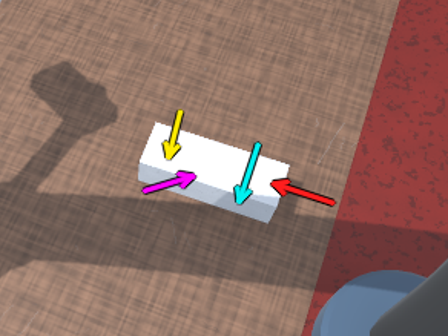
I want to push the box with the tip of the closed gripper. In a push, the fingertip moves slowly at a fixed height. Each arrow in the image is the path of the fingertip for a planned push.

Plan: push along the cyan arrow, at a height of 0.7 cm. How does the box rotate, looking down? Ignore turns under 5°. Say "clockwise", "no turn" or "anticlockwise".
clockwise
